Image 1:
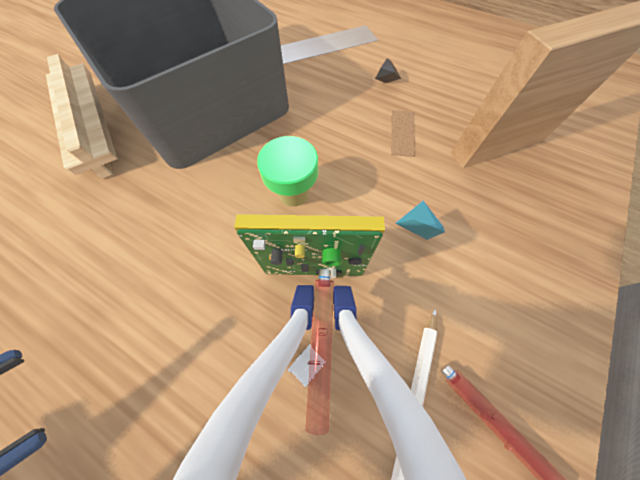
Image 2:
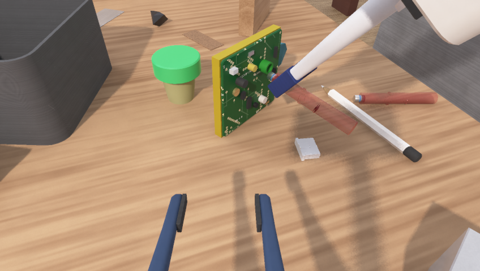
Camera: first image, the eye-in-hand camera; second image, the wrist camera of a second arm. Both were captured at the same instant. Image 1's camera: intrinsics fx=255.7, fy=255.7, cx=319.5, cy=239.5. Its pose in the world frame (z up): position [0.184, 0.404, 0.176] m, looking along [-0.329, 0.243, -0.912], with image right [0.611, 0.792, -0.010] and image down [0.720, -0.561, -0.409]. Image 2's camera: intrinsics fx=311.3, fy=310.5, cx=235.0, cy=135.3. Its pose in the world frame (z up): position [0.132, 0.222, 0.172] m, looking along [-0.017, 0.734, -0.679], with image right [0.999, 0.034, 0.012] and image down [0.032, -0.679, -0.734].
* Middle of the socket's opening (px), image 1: (331, 263)
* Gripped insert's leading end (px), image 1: (325, 270)
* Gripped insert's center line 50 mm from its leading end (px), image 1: (319, 372)
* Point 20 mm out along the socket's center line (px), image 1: (331, 301)
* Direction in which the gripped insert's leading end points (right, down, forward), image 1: [0.06, -0.96, 0.27]
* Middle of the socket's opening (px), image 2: (269, 68)
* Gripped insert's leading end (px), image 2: (269, 74)
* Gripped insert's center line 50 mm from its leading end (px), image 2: (323, 109)
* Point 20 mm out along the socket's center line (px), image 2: (291, 77)
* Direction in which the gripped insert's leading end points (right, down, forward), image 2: [-0.72, -0.57, 0.39]
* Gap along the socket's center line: 0.3 cm
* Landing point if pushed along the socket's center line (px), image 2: (266, 73)
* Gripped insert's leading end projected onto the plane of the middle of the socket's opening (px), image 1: (325, 265)
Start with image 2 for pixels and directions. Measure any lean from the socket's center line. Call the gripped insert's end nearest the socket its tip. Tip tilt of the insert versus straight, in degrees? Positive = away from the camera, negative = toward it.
-3°
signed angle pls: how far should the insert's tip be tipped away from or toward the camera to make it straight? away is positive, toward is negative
+3°
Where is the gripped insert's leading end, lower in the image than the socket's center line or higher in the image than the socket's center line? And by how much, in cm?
Lower, 0.5 cm
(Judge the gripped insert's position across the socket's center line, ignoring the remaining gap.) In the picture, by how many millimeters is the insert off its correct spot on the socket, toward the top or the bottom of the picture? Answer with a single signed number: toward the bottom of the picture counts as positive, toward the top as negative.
+5 mm
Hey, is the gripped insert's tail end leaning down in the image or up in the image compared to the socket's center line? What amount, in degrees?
Down, 8 deg
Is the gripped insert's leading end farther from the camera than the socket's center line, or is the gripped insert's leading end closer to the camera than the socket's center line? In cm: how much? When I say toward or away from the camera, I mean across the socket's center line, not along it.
Closer, 0.1 cm
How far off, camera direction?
1 mm too close to the camera.
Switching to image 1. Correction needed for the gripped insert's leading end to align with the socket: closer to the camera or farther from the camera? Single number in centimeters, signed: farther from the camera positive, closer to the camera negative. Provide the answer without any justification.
-0.3
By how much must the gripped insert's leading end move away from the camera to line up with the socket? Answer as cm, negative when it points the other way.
-0.3
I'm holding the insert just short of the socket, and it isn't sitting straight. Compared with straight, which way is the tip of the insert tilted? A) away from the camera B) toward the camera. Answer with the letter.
B
